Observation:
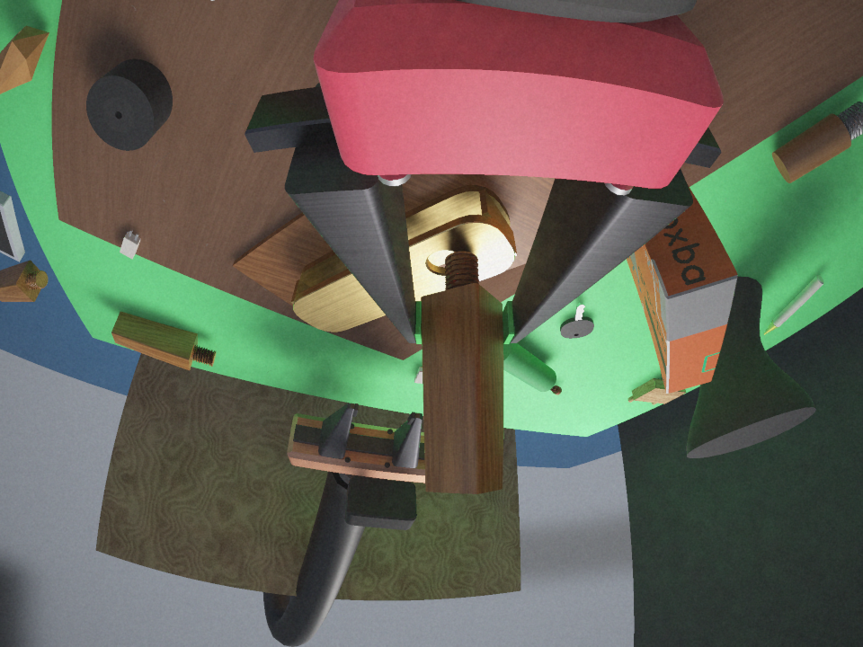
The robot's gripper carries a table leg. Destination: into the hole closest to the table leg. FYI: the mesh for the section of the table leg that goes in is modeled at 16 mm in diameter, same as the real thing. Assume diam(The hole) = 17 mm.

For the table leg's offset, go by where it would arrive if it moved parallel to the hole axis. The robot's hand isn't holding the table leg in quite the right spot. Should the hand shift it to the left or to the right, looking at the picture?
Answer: It should shift it to the left.

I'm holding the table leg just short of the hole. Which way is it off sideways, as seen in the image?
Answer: Right.

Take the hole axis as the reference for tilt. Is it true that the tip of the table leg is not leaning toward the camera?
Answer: No

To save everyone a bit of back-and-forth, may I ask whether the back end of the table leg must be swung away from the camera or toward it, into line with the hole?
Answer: Toward

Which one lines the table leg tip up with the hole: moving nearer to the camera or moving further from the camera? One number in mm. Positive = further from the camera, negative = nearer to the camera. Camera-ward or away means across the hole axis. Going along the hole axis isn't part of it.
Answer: 5

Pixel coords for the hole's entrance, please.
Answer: (444,263)

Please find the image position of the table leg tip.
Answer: (461,259)

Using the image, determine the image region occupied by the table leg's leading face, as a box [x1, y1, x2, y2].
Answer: [446, 251, 477, 266]

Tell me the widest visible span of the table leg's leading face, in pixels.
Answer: 31 px

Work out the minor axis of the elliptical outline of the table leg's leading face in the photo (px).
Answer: 15 px

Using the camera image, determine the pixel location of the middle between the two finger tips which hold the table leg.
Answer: (462,328)

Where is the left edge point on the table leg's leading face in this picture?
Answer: (446,259)

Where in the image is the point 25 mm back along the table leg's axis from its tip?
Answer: (462,308)

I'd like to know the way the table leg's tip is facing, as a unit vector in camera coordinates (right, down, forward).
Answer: [0.01, -0.94, 0.34]

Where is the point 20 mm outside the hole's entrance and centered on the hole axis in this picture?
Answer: (445,297)

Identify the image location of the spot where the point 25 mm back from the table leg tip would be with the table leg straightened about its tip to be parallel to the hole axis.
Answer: (463,302)

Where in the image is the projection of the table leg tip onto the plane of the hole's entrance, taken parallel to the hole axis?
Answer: (461,256)
